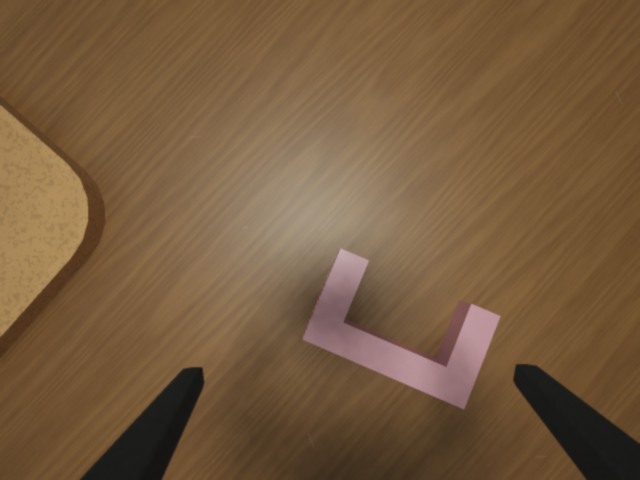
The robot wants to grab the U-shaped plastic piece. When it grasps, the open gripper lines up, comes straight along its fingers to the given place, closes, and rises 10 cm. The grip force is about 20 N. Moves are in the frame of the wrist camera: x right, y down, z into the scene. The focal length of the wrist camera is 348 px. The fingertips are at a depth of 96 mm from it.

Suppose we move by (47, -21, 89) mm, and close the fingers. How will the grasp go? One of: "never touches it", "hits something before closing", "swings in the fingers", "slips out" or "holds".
hits something before closing
